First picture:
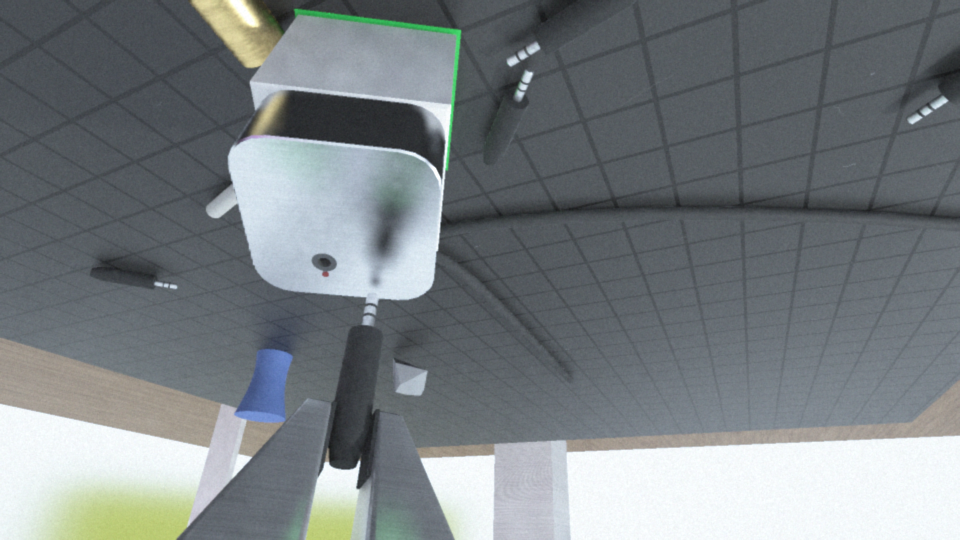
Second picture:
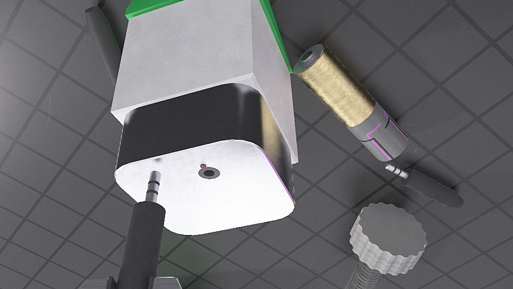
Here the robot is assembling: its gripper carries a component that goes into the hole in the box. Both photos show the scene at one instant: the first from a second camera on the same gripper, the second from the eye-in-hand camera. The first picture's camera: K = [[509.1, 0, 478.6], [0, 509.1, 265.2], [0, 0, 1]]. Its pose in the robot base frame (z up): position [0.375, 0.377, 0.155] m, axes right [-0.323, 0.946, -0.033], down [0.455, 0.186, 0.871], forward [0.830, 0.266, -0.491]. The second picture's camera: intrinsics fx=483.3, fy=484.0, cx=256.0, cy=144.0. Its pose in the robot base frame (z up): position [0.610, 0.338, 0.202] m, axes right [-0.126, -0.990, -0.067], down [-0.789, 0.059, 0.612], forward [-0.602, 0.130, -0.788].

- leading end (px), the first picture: [373, 295]
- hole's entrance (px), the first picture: [324, 262]
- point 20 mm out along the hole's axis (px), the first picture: [307, 316]
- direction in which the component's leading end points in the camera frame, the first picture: [0.00, -0.75, 0.66]
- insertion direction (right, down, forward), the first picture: [0.00, -0.70, 0.71]
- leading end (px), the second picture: [155, 172]
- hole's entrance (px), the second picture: [209, 173]
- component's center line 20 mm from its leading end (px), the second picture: [146, 228]
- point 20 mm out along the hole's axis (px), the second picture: [207, 228]
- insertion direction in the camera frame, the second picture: [-0.03, -0.80, 0.60]
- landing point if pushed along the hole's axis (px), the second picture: [156, 166]
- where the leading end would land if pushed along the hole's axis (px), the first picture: [374, 289]
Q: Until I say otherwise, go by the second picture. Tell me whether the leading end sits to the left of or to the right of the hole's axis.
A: left
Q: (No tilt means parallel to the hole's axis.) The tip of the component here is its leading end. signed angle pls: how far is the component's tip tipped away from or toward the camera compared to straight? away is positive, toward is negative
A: +4°
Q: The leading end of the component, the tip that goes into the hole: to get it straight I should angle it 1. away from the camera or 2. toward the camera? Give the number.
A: 2
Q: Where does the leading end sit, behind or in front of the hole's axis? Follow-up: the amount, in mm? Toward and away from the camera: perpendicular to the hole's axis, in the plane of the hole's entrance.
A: 1.7 mm in front
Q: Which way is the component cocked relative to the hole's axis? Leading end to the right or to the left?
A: right
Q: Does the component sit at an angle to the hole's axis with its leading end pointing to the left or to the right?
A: right
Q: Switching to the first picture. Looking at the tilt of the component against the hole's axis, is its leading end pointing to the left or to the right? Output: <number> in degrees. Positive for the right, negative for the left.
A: -1
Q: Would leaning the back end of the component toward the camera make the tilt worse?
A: No
